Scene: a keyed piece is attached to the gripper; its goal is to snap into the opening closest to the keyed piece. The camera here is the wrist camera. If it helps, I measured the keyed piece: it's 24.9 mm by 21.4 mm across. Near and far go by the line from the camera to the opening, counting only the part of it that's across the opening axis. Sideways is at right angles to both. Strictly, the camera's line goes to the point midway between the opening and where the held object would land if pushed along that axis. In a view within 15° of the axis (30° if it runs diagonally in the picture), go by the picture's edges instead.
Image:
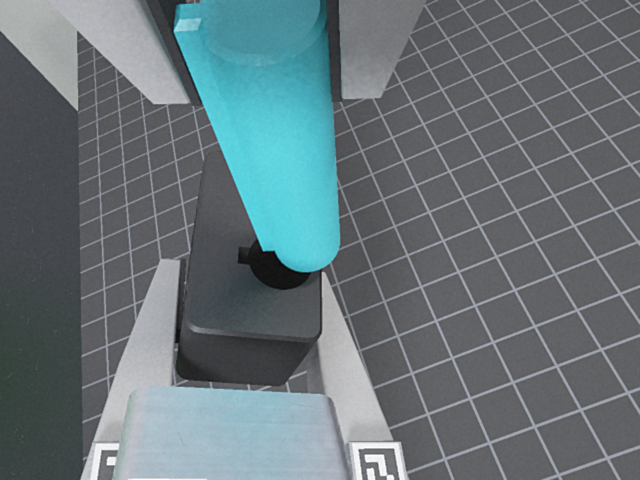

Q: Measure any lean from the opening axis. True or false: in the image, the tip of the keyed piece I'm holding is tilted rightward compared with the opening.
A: True
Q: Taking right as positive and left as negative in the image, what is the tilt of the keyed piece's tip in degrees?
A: 14°
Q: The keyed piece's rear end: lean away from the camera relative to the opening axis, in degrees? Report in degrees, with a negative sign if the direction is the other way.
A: -15
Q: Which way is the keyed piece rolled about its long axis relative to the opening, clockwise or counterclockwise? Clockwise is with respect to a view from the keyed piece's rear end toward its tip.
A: Counterclockwise
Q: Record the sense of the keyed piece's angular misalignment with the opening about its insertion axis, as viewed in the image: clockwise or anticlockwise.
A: anticlockwise
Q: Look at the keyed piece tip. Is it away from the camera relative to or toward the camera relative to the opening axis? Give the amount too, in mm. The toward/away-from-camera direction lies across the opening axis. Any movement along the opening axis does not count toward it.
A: Away, 2.1 mm
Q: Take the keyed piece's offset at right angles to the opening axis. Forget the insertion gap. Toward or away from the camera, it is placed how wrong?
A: Too far away from the camera
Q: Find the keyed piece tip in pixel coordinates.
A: (307, 241)
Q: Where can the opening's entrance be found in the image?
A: (280, 260)
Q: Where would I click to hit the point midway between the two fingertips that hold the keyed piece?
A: (267, 81)
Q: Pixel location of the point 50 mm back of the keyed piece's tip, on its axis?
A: (291, 164)
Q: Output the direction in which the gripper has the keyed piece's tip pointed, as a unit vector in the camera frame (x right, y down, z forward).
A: [0.05, 0.38, 0.92]
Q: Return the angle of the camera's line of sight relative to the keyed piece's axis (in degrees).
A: 23°
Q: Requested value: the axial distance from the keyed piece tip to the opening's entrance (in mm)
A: 13.9 mm
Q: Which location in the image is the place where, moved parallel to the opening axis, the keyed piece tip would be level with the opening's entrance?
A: (297, 262)
